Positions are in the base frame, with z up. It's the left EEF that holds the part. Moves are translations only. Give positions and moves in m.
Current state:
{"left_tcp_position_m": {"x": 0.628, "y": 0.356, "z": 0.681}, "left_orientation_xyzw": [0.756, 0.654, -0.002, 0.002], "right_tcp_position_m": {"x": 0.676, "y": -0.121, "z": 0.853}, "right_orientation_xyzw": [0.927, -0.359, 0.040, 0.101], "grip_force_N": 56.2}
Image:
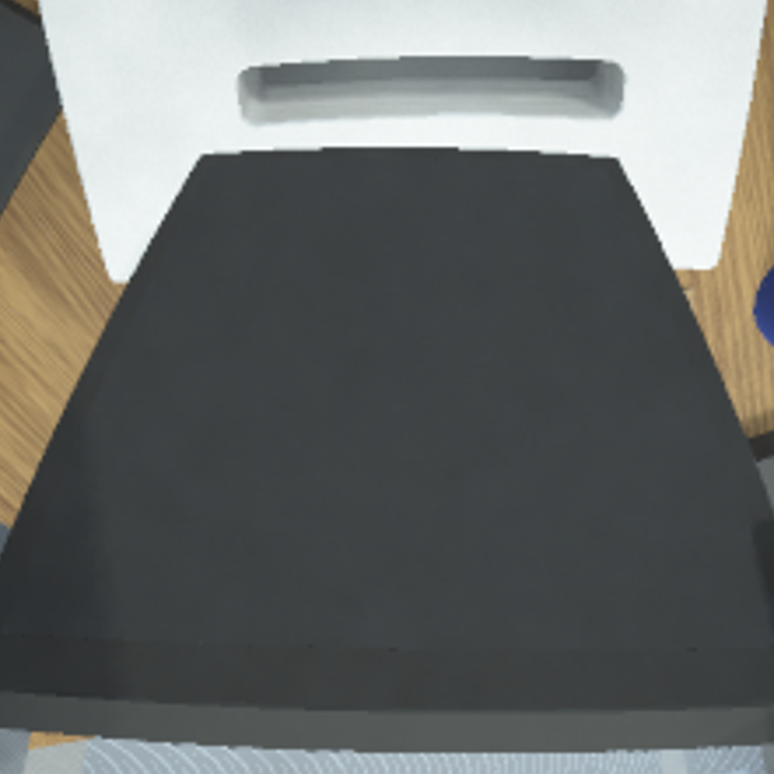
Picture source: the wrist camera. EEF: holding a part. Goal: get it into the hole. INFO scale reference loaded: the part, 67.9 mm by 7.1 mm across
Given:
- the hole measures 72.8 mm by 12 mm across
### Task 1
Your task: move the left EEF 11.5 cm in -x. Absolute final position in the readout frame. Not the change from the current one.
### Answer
{"x": 0.513, "y": 0.356, "z": 0.681}
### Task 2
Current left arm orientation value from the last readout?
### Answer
[0.756, 0.654, -0.002, 0.002]
